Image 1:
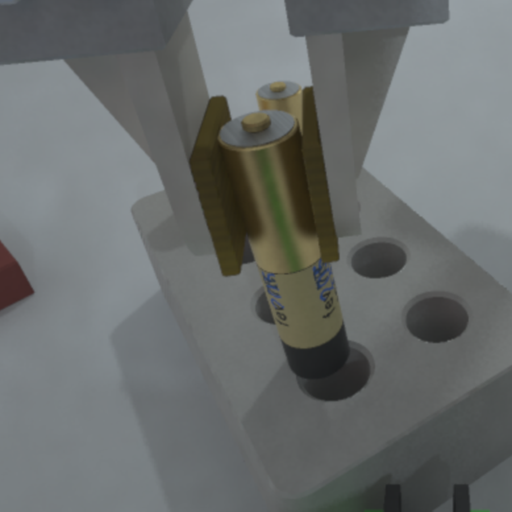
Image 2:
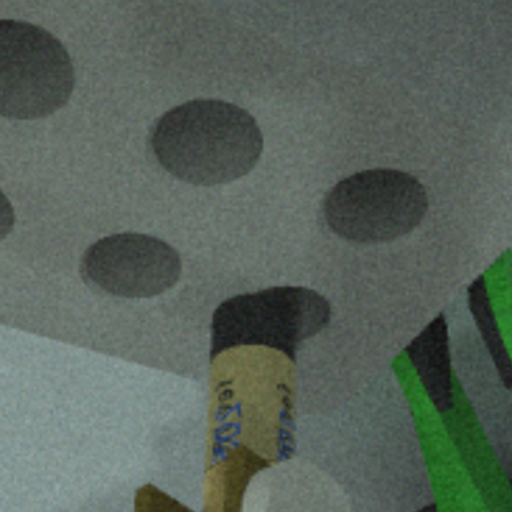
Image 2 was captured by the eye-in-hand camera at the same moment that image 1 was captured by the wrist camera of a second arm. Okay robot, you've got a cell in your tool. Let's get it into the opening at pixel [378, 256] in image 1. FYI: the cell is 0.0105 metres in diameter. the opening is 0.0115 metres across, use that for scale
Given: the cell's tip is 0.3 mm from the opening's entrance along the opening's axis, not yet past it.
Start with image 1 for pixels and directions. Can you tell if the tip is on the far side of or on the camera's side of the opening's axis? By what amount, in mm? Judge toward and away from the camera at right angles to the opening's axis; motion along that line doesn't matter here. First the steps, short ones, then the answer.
Image 1: tip at (319, 355), opening at (378, 256)
Image 2: tip at (253, 318), opening at (207, 150)
Let g be the gap along the axis, d the offset away from image 1's camera, and s the offset to the right in image 1
s ≈ -13.5 mm
In image 1 it looks -15.5 mm out along the axis: 0.77 g + 0.64 d + 0.04 s = -15.5
In image 2 it looks 19.9 mm out along the axis: 0.67 g - 0.55 d - 0.5 s = 19.9
Solving: g = 0.2 mm, d = -23.6 mm
Final answer: Camera's side, 23.6 mm
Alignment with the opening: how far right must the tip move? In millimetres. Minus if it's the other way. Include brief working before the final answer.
Tip at (319, 355), opening at (378, 256)
Gap along the axis ≈ 0.3 mm
Pushed straight in, it lands at (319, 357)
Its miss has a component of 72.4 px left
Scale that way ≈ 5.38 px/mm
Offset = 72.4 / 5.38 = 13.5 mm
Final answer: 13.5
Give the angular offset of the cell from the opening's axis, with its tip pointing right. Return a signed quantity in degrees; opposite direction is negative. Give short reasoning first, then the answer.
Tip at (319, 355)
30 mm back along its center line: (281, 214)
If it were straight, that would be at (290, 213)
The difference has a component of 9.1 px left
At about 7.21 px/mm, that's 9.1 / 7.21 = 1.3 mm
Its rear end leans asin(1.3 / 30) = 2° that way, so its tip points right
Final answer: 2
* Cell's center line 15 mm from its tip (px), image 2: (250, 419)
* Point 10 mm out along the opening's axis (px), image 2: (206, 221)
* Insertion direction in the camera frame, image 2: [0.02, -0.88, 0.47]
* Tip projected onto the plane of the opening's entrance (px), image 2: (253, 316)
